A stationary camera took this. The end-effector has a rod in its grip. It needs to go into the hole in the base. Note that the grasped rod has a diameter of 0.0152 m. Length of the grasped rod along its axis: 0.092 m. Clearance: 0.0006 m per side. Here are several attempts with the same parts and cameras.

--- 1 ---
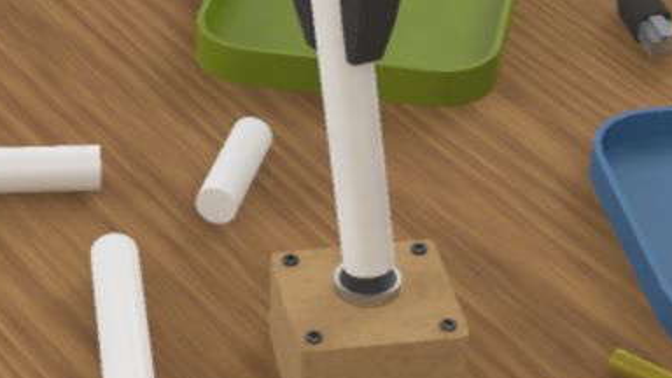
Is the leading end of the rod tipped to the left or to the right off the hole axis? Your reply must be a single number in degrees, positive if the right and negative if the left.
8
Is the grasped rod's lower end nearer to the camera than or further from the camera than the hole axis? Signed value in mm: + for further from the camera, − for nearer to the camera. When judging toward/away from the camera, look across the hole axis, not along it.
1.6
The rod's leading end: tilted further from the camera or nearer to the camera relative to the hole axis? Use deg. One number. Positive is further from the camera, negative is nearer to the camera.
-4
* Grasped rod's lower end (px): (369,263)
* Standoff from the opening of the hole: 3.8 mm

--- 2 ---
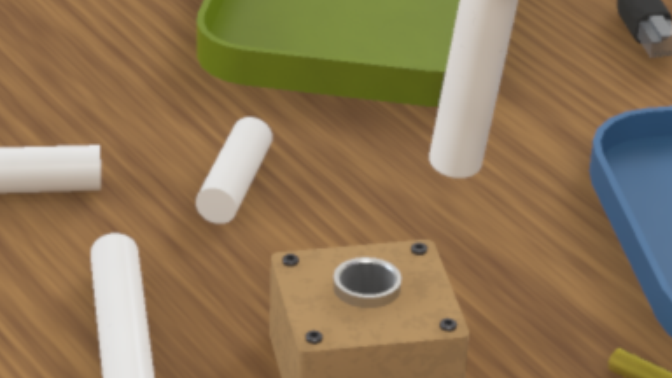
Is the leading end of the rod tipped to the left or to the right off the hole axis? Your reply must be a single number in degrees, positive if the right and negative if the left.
-5
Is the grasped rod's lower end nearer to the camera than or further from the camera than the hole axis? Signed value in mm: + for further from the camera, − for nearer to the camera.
6.0
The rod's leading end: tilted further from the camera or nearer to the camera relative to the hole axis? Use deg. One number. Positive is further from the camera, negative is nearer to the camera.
9
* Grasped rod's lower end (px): (455,159)
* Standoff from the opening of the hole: 39.5 mm
